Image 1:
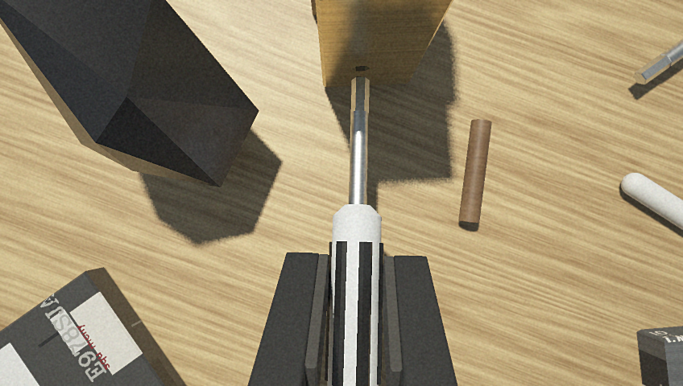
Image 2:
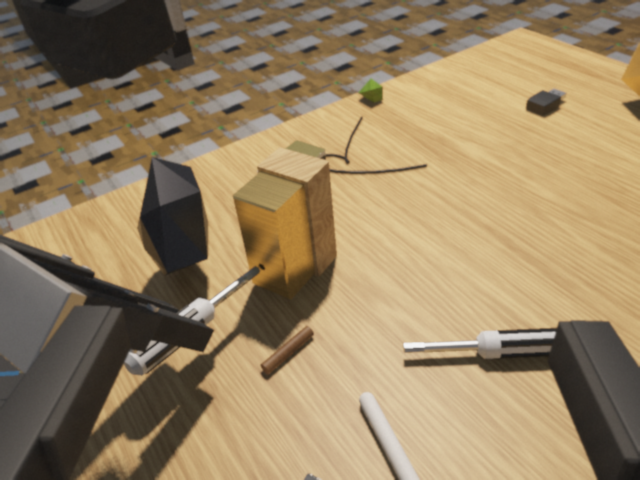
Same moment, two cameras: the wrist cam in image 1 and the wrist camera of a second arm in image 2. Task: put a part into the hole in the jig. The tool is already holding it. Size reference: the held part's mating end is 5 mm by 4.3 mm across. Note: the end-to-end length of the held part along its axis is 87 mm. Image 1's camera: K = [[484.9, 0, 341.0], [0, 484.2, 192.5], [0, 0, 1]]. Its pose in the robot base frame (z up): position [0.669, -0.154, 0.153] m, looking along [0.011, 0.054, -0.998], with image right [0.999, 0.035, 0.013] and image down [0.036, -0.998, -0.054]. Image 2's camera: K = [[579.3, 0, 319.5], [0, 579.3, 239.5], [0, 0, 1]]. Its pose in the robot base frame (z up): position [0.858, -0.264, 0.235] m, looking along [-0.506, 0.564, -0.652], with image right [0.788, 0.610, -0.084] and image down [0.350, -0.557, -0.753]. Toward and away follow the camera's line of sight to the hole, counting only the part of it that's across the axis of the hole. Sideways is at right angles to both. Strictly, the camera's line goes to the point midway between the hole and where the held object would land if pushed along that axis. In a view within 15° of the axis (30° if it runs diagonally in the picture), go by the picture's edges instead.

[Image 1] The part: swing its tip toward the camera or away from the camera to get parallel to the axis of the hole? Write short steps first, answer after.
If it were straight, the part would be seen about 74° from end-on
It's seen about 69° from end-on
Its back end leans 74 - 69 = 5° toward the camera, so its tip points away from the camera
Answer: toward
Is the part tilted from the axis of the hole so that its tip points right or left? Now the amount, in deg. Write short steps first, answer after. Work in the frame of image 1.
Tip at [360, 79]
50 mm back along its center line: [356, 257]
If it were straight, that would be at [370, 256]
The difference has a component of 13.8 px left
At about 3.68 px/mm, that's 13.8 / 3.68 = 3.8 mm
Its back end leans asin(3.8 / 50) = 4° that way, so its tip points right
Answer: right, 4°
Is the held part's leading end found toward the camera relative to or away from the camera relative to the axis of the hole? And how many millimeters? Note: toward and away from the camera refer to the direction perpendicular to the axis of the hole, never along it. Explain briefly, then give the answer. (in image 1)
Image 1: tip at [360, 79], hole at [360, 68]
Image 2: tip at [257, 269], hole at [261, 266]
Let g be the gap along the axis, d the offset away from image 1's camera, and s the offset to the right in image 1
s ≈ -0.2 mm
In image 1 it looks 2.9 mm out along the axis: 0.95 g + 0.3 d = 2.9
In image 2 it looks -0.8 mm across the axis (right is positive): 0.67 d + 0.75 s = -0.8
Solving: g = 3.4 mm, d = -1.0 mm
Answer: toward, 1.0 mm
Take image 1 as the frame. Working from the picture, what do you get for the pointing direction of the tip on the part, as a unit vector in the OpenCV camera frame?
[0.03, -0.99, 0.14]
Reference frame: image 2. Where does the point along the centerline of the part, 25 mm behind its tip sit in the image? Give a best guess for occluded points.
[225, 294]
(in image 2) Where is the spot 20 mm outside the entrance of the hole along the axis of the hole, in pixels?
[239, 289]
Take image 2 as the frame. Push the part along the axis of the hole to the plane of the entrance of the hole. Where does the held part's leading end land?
[261, 265]
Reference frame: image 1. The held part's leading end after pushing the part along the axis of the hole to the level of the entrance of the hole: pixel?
[360, 67]
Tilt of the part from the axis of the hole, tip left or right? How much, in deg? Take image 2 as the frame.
right, 7°
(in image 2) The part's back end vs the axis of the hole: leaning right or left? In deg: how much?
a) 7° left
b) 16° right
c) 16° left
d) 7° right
a
